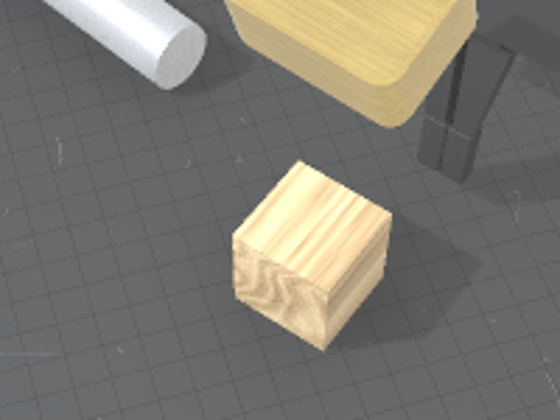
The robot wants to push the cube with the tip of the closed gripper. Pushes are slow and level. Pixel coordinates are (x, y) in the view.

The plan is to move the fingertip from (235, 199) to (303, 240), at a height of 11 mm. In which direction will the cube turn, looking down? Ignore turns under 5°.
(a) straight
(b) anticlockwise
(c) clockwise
c
